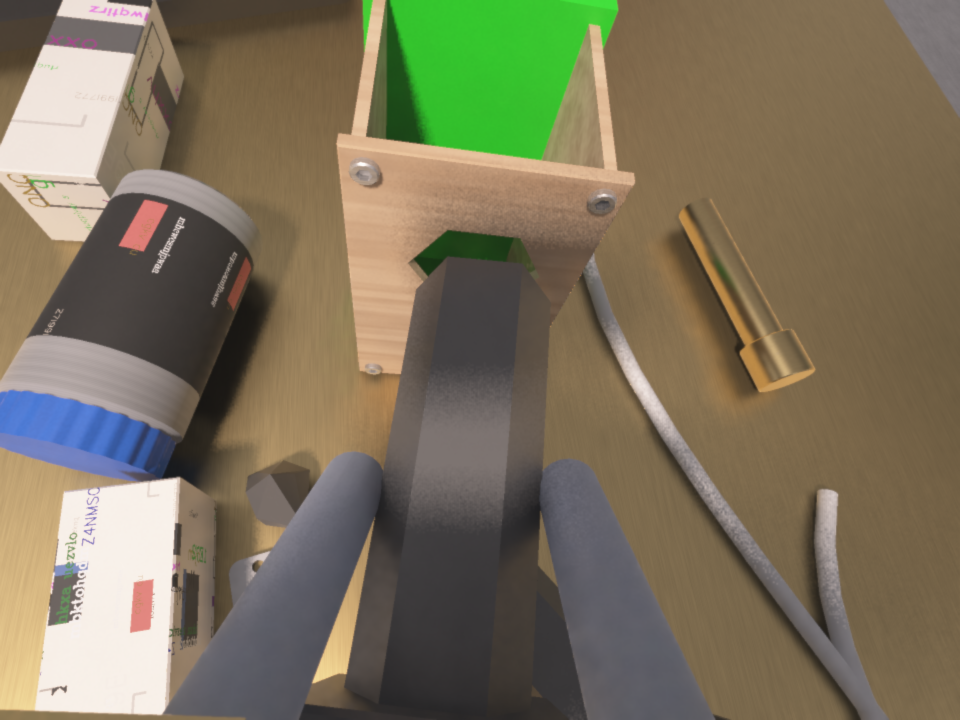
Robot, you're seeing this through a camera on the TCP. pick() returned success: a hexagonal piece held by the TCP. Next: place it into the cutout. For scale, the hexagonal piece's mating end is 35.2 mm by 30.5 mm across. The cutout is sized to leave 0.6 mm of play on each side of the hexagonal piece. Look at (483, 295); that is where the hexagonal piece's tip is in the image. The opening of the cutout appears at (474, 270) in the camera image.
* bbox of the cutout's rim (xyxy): [411, 230, 537, 302]
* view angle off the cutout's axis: 55 degrees
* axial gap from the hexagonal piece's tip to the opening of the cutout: 10 mm
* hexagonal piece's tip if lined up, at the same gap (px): (473, 302)
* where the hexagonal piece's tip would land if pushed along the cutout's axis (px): (483, 262)
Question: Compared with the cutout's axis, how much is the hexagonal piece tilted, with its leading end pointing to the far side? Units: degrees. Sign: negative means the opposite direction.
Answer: +1
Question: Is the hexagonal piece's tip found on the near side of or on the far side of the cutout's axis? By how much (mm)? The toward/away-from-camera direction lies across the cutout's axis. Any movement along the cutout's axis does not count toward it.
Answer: near side, 4 mm
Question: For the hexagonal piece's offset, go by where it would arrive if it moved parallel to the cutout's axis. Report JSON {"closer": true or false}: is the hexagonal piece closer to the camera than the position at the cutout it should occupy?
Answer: {"closer": true}
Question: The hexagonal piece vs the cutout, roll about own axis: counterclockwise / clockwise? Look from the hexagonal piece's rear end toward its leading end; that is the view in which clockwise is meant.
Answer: counterclockwise
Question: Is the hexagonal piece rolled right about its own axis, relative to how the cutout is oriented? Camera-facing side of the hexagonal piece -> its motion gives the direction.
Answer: no
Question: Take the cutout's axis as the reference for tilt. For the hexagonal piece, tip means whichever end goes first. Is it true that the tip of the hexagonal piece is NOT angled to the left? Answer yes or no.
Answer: yes
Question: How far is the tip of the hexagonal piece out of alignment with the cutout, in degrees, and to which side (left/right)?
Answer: 5 degrees, right
